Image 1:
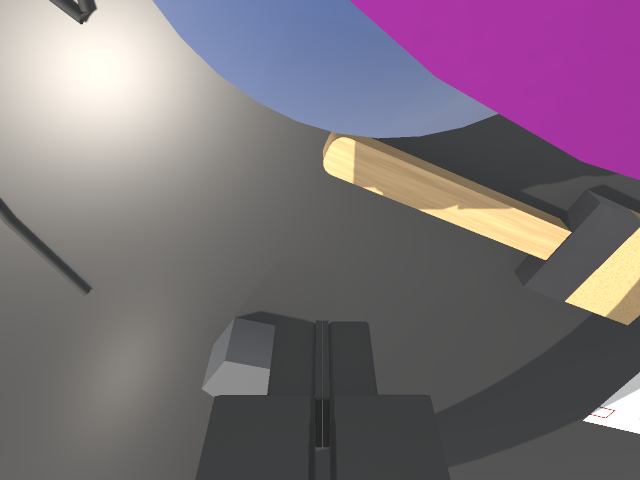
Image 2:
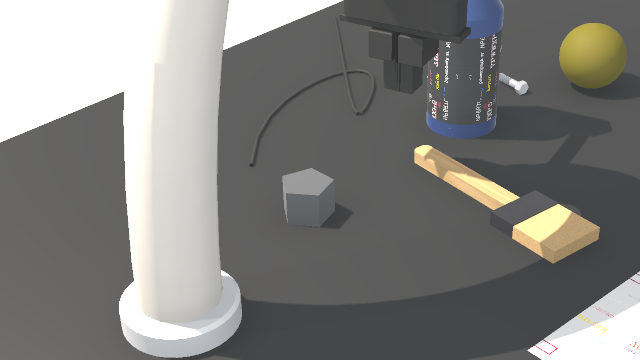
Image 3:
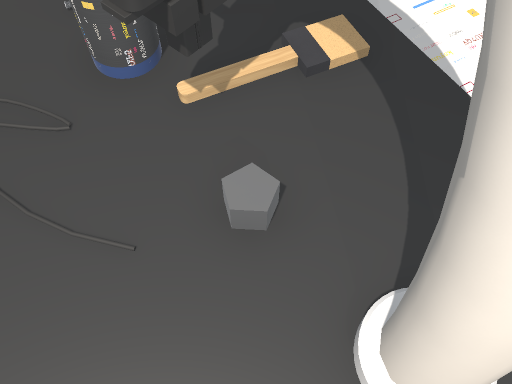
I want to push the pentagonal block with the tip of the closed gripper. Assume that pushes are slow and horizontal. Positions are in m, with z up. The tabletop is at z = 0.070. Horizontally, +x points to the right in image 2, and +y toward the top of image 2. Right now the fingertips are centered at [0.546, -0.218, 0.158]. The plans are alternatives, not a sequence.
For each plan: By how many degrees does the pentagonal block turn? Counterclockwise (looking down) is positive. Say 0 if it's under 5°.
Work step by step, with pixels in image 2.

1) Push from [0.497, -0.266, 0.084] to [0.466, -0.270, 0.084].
Center of mass: [307, 197]
Path: [349, 189] to [313, 193]
Looking along the push, its line passes 0.010 m right of the center of mass.
Pushing on the right turns it counterclockwise.
Answer: 24

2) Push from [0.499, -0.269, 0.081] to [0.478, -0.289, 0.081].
Center of mass: [307, 197]
Path: [351, 193] to [327, 206]
Looking along the push, its line passes 0.018 m left of the center of mass.
Pushing on the left turns it clockwise.
Answer: -35

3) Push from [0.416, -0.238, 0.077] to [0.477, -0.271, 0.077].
Center of mass: [307, 197]
Path: [257, 181] to [326, 199]
Looking along the push, its line passes 0.016 m left of the center of mass.
Pushing on the left turns it clockwise.
Answer: -42

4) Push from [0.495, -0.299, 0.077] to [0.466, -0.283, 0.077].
Center of mass: [307, 197]
Path: [347, 216] to [313, 207]
The line of the push goes through the center of mass.
That leaves almost no lever to turn it.
Answer: 0

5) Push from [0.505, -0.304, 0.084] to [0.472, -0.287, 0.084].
Center of mass: [307, 197]
Path: [359, 213] to [320, 202]
The line of the push goes through the center of mass.
That leaves almost no lever to turn it.
Answer: 0

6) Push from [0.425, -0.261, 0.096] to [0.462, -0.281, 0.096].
Center of mass: [307, 197]
Path: [265, 176] to [308, 188]
The line of the push goes through the center of mass.
That leaves almost no lever to turn it.
Answer: 0
